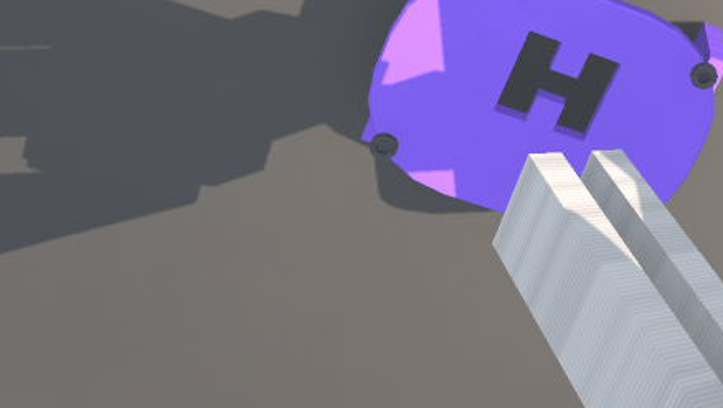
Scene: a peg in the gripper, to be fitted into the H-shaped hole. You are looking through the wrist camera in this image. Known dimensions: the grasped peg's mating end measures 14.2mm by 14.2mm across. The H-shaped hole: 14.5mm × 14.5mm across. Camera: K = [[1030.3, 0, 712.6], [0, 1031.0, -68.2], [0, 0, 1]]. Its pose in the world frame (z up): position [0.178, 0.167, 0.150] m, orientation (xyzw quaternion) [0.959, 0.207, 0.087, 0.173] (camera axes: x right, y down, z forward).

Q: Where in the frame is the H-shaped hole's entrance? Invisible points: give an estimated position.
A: [557, 87]
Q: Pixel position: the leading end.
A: [558, 195]
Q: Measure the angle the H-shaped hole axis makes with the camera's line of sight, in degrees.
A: 30.2°
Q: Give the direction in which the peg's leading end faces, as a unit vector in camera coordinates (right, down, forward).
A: [-0.54, -0.48, 0.69]
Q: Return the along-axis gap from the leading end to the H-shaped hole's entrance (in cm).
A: 2.3 cm
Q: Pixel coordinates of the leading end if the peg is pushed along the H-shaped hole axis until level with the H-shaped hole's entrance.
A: [564, 104]
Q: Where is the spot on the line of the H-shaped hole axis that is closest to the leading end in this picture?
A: [549, 176]
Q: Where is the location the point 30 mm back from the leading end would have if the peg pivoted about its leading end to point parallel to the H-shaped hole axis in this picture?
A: [545, 371]
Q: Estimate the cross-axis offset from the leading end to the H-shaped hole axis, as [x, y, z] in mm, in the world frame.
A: [-2.1, 2.4, 0.0]
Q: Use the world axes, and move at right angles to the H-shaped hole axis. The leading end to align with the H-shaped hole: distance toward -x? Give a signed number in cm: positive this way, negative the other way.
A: +0.2
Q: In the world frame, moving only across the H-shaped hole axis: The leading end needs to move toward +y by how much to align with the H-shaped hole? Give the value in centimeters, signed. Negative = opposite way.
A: +0.2
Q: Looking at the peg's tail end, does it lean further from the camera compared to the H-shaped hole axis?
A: yes
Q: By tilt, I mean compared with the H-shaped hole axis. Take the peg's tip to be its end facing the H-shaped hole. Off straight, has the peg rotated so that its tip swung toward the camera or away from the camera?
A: Toward the camera
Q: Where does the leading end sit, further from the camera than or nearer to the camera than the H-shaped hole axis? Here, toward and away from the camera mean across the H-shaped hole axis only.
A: further
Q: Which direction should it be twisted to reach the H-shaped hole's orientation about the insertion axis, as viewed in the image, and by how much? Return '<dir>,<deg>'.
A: clockwise,2.8
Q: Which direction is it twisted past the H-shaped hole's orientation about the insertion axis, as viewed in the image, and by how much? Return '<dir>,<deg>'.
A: counterclockwise,2.8
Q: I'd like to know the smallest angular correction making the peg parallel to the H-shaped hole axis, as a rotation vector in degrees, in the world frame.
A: [1, -30, 0]
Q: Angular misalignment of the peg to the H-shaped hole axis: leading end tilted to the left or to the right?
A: left
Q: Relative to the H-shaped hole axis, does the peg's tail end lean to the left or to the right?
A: right
